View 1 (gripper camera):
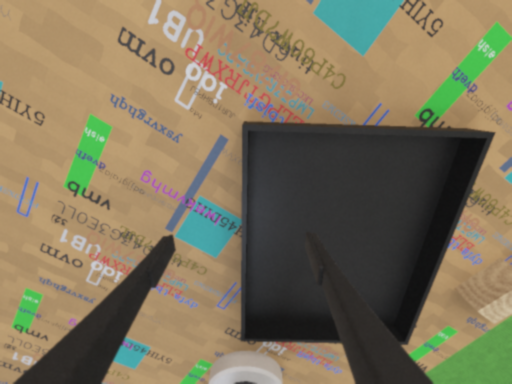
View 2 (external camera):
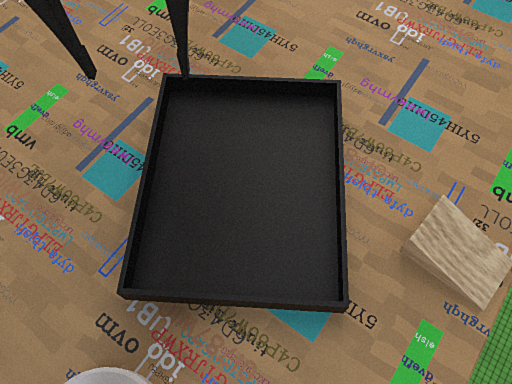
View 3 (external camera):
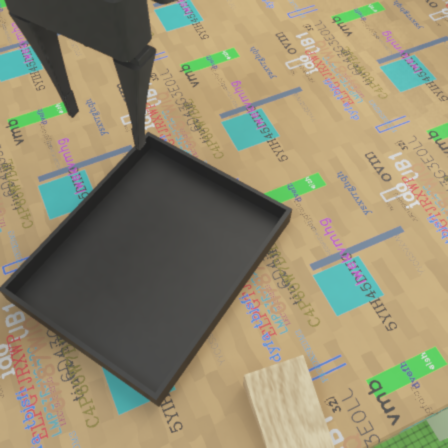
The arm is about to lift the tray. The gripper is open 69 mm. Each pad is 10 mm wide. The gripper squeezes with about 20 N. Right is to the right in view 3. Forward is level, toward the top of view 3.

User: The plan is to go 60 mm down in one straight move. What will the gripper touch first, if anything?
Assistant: Nothing
